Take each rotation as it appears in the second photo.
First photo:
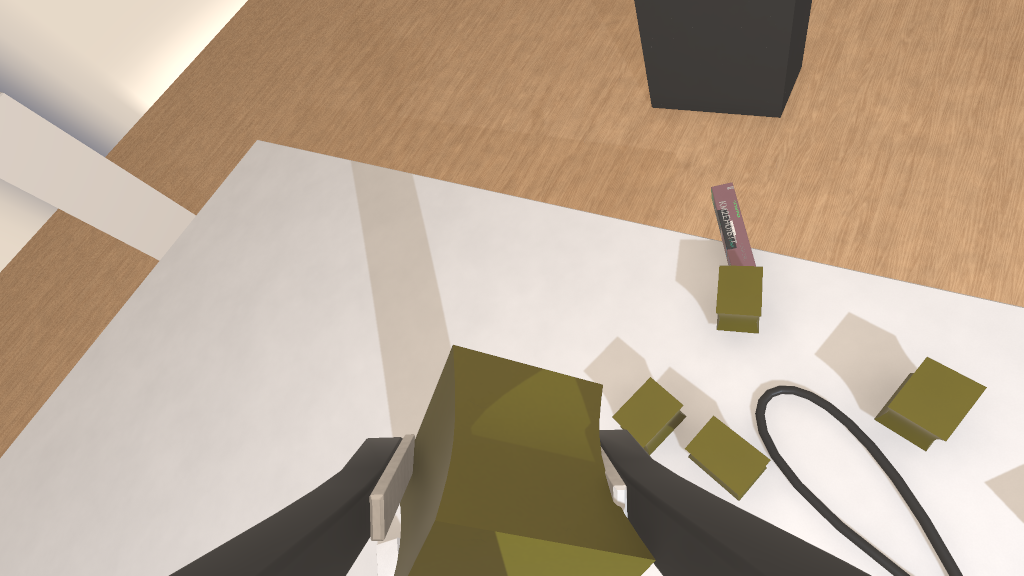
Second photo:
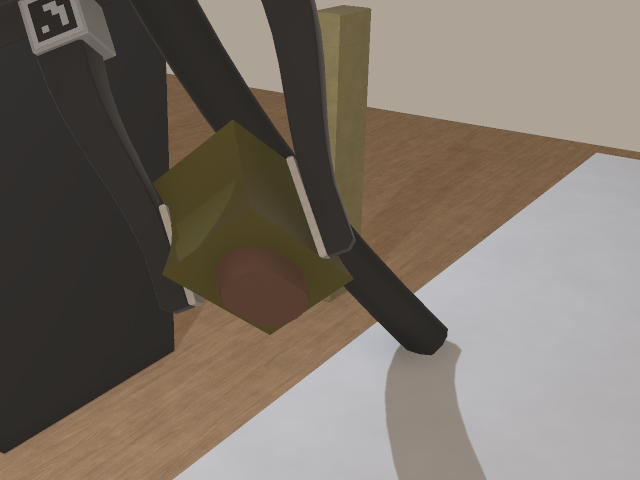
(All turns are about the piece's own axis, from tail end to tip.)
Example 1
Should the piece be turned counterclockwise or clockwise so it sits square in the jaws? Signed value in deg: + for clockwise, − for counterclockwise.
21
